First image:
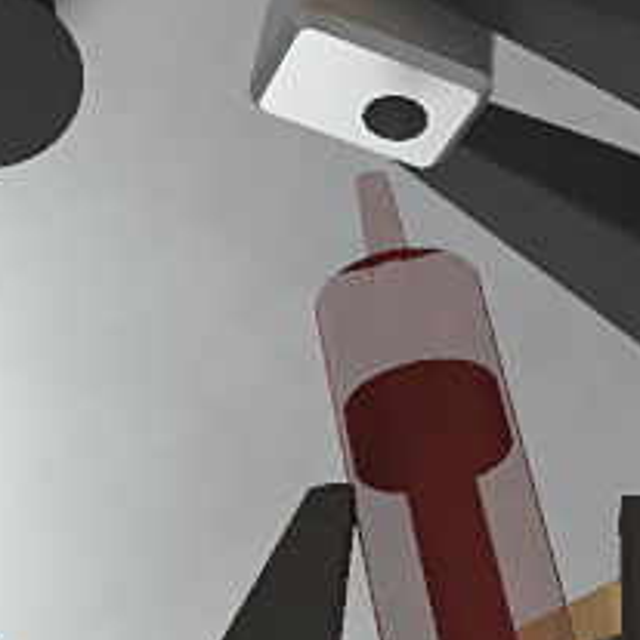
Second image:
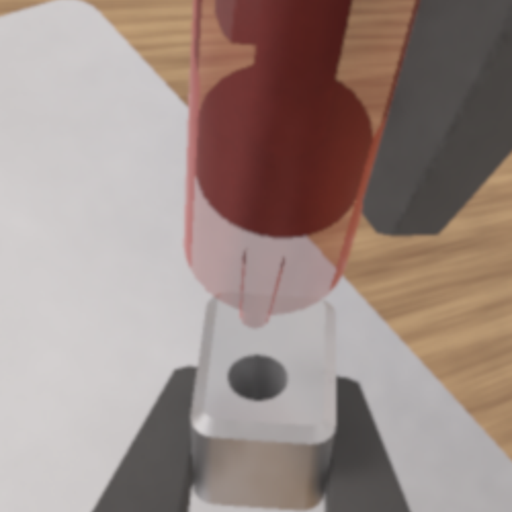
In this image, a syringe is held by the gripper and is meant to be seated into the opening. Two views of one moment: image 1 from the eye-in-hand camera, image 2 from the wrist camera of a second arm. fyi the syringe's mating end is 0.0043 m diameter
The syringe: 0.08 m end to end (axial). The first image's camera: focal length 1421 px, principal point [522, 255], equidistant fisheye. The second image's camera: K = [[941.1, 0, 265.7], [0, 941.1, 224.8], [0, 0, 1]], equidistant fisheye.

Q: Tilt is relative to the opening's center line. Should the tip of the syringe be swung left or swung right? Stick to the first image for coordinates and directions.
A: It should be swung right.
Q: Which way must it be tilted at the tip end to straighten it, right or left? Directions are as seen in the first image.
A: right
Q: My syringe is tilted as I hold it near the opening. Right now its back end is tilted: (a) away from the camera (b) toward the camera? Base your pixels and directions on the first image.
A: a
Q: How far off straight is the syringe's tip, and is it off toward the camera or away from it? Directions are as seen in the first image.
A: 1.5°, toward the camera
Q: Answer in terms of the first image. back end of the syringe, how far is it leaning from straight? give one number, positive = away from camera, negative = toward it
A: +1.5°
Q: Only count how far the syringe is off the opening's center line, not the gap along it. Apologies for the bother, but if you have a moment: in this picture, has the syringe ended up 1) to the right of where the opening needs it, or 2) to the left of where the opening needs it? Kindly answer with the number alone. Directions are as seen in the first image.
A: 2
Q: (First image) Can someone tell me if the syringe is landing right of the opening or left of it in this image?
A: It's landing left of it.
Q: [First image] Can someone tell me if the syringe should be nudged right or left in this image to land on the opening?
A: It should be nudged right.
